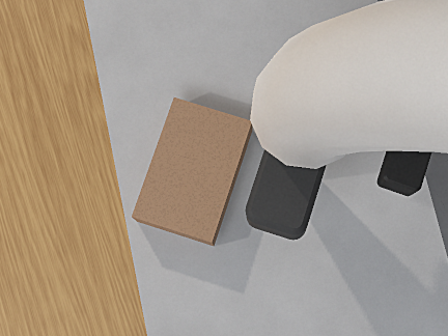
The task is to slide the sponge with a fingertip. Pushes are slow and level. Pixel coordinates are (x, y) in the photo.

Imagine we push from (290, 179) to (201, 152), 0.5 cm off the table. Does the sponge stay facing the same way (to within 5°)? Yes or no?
No
